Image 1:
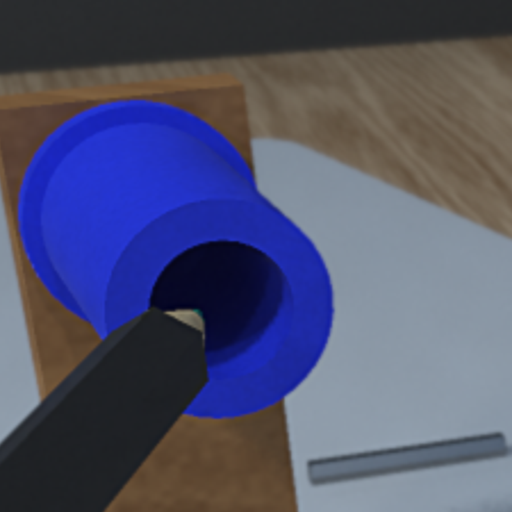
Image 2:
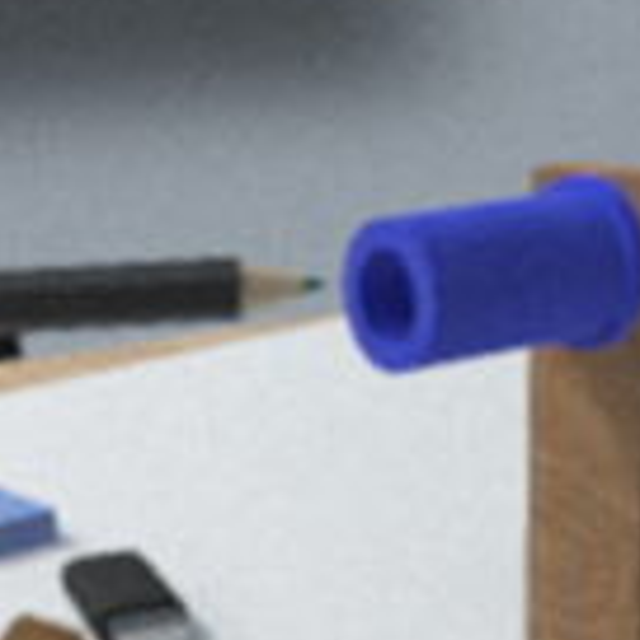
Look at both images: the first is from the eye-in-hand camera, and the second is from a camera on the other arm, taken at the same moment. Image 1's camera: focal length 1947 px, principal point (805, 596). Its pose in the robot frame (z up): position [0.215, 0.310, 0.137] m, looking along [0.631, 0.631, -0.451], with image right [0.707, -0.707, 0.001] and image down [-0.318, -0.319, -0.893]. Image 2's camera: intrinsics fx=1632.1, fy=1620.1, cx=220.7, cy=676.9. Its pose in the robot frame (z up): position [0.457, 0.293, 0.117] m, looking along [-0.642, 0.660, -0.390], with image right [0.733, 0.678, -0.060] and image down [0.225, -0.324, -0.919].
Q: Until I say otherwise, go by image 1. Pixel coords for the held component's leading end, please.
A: (197, 314)
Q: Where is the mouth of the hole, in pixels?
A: (222, 310)
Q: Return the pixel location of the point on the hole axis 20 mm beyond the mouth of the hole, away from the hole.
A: (274, 370)
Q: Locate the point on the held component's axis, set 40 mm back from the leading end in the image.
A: (55, 473)
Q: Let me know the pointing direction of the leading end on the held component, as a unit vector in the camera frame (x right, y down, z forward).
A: [0.00, -0.44, 0.90]
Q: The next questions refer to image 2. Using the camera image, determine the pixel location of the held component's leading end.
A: (323, 283)
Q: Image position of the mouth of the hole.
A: (386, 297)
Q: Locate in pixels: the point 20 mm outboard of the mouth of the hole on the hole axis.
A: (272, 317)
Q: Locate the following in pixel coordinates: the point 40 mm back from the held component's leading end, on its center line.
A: (51, 299)
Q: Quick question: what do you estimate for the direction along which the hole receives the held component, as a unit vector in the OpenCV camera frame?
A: [0.86, -0.25, 0.45]
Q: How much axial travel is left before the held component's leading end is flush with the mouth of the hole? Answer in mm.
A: 8.3 mm
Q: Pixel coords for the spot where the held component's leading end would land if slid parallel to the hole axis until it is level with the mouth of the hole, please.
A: (369, 276)
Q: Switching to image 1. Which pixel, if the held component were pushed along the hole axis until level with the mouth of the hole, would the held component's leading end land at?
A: (178, 291)
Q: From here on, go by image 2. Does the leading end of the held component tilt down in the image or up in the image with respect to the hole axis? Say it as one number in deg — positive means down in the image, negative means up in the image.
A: 6
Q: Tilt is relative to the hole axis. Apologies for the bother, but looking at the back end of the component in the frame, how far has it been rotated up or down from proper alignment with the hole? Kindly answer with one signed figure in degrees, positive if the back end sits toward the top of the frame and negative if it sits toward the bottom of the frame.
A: +6°
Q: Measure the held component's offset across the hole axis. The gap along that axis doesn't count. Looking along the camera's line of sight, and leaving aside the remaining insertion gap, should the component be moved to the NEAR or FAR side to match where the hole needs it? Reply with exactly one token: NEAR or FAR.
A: NEAR
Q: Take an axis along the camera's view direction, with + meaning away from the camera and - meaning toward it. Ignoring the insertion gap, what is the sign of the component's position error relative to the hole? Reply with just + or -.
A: +
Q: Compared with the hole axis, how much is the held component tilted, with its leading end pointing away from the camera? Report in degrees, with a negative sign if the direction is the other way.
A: -28
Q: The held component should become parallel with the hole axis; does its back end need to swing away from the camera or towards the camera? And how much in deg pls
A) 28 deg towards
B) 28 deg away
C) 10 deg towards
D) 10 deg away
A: A
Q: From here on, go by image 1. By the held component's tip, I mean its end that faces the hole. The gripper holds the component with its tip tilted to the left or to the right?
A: The tip is tilted to the right.
